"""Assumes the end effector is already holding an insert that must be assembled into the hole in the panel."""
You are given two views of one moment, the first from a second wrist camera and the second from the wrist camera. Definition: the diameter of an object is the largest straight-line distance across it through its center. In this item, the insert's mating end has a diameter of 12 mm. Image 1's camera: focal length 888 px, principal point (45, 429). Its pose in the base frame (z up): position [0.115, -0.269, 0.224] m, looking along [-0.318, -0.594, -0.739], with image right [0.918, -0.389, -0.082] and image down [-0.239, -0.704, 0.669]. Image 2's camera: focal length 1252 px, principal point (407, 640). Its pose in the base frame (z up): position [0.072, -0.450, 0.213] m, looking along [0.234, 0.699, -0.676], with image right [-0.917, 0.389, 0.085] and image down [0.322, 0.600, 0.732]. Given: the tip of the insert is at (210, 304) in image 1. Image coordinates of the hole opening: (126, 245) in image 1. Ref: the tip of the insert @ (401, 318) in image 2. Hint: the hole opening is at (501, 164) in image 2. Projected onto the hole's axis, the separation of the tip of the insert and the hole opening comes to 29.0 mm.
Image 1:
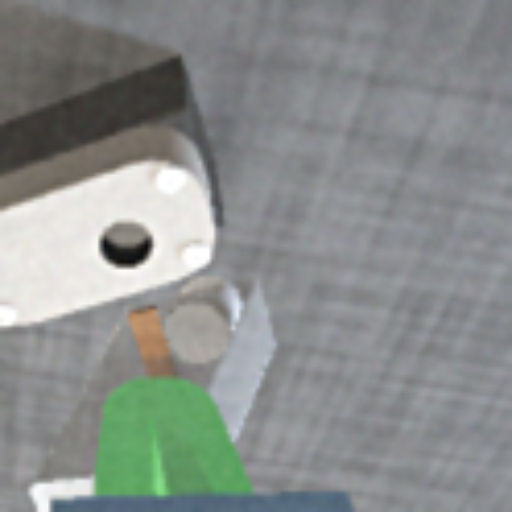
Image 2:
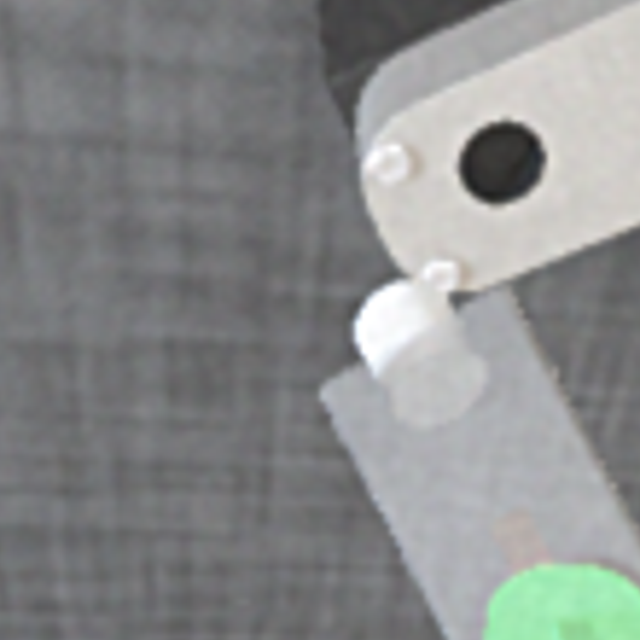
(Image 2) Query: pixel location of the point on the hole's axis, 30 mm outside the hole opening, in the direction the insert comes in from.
(535, 282)
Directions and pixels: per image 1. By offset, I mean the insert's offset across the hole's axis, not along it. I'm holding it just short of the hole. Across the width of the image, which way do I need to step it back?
To the left.
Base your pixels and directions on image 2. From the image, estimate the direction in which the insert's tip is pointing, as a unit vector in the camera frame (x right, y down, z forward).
[-0.34, -0.78, 0.53]
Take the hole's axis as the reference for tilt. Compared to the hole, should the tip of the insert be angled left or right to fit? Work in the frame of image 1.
Left.
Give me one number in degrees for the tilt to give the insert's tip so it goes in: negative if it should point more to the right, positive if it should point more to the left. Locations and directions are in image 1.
+14°
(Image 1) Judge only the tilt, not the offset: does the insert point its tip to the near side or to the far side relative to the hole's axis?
far side
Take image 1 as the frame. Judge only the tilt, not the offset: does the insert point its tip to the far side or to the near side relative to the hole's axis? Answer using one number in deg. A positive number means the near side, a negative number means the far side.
-10
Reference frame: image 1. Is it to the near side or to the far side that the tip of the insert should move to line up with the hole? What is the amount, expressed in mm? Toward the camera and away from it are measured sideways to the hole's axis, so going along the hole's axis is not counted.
far side, 3 mm
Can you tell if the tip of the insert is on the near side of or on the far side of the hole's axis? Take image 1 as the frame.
near side
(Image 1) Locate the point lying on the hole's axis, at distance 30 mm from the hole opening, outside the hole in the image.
(124, 324)
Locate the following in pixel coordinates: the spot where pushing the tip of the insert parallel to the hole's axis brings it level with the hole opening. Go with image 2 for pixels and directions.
(384, 202)
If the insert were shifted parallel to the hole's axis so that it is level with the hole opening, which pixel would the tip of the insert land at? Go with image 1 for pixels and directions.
(202, 228)
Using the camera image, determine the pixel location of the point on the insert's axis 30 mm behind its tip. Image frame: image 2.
(493, 492)
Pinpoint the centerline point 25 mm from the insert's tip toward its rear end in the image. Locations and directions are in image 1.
(181, 364)
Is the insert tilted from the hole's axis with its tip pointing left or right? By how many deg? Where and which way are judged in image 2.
left, 13°
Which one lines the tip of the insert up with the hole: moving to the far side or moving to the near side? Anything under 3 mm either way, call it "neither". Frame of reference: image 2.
neither
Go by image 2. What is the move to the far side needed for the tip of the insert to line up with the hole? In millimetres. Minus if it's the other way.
-1
